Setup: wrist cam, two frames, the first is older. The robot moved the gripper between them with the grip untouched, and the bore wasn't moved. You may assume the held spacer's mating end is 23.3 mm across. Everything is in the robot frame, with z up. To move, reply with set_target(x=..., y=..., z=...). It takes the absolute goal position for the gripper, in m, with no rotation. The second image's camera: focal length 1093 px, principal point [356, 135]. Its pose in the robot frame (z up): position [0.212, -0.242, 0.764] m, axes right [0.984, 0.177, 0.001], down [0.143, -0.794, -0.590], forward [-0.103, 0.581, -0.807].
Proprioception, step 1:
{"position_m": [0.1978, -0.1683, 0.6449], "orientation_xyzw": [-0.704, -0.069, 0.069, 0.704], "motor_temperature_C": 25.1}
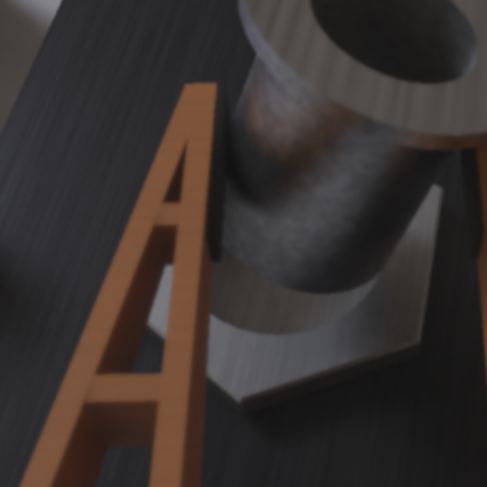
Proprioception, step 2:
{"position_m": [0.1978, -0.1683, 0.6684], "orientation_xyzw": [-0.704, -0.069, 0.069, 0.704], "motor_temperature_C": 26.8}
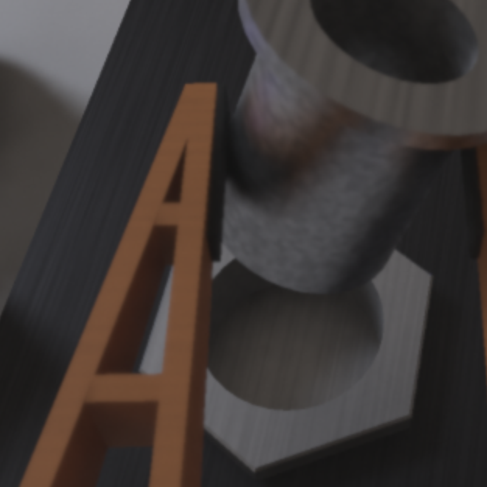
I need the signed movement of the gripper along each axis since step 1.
[0.0000, 0.0000, 0.0235]

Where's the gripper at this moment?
[0.1978, -0.1683, 0.6684]

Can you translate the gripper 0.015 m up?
set_target(x=0.1978, y=-0.1683, z=0.6834)
